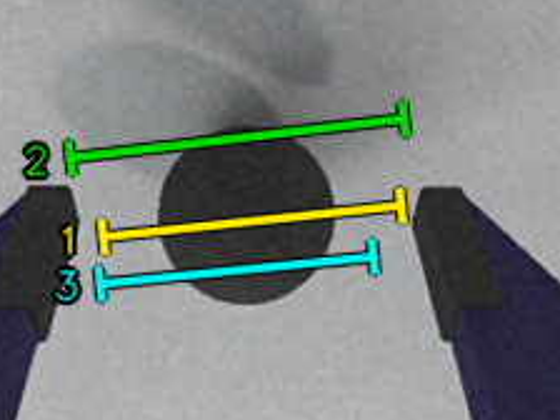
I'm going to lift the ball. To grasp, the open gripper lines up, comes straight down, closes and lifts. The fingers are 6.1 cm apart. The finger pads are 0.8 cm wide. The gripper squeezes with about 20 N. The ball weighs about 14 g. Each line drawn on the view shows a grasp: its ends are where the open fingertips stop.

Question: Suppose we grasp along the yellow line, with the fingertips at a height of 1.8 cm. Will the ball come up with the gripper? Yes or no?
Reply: Yes
